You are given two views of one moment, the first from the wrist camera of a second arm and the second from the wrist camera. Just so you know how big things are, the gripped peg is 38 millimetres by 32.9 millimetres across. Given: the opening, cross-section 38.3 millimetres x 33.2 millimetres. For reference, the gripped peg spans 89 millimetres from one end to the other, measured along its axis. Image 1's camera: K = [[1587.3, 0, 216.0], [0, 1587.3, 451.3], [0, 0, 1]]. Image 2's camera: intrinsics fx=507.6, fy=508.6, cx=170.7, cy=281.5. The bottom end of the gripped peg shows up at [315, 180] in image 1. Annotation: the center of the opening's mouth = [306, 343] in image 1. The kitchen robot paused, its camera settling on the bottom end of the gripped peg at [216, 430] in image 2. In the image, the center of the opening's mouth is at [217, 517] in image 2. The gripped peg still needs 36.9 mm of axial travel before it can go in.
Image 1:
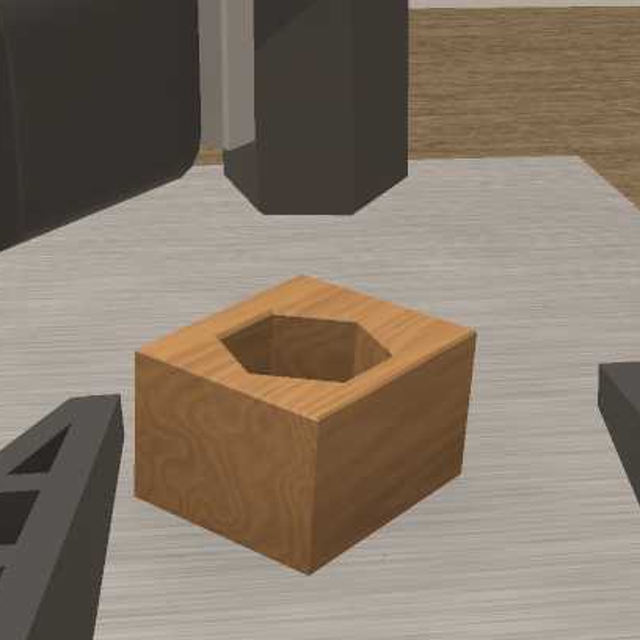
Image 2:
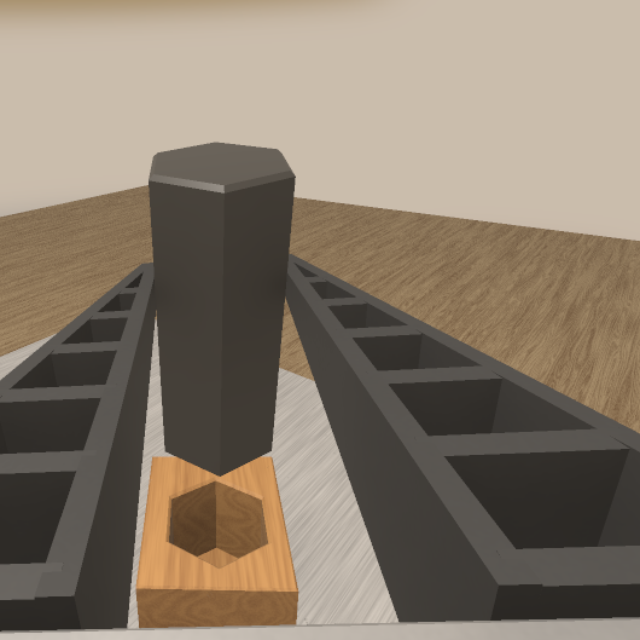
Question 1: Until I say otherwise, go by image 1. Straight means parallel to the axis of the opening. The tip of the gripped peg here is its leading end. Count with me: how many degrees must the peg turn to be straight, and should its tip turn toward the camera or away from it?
7 degrees, toward the camera.
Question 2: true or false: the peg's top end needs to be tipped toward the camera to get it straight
false
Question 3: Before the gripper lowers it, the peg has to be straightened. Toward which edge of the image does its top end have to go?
Right
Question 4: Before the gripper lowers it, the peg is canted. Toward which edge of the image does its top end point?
Left
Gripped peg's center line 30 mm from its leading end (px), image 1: [310, 41]
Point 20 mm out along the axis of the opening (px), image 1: [311, 257]
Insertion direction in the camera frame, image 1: [-0.03, 0.88, 0.47]
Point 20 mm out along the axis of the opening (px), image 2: [216, 472]
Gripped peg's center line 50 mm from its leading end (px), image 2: [217, 300]
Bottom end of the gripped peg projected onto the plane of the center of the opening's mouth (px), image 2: [217, 518]
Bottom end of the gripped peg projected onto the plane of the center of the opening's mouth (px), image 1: [305, 344]
